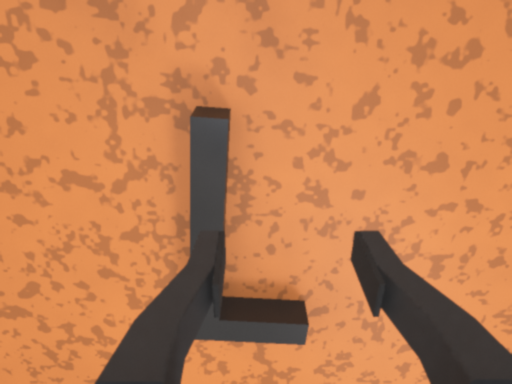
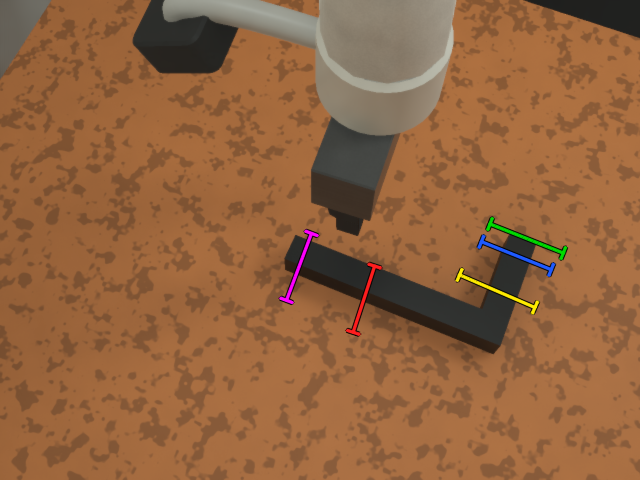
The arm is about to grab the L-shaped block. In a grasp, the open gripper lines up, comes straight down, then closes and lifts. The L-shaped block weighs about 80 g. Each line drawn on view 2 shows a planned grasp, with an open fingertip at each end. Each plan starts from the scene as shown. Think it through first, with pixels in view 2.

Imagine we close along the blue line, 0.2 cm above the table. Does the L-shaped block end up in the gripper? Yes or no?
Open fingertips: [481, 241] and [551, 269]
Way in: clear.
The fingers overlap it by 2.0 cm from their tips.
Width at the pads: 1.8 cm
Once gripped, the pads press on it head-on.
Weight: about 80 g
Center of mass: [425, 290], 7.1 cm horizontally from the middle of where it's gripped
The pads can hold that.
Answer: Yes

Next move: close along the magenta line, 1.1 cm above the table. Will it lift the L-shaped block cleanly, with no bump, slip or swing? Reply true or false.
Open fingertips: [286, 300] and [311, 233]
Way in: clear.
The fingers overlap it by 1.1 cm from their tips.
Width at the pads: 1.8 cm
Once gripped, the pads press on it head-on.
Weight: about 80 g
Center of mass: [425, 290], 8.6 cm horizontally from the middle of where it's gripped
The pads can hold that.
Answer: true
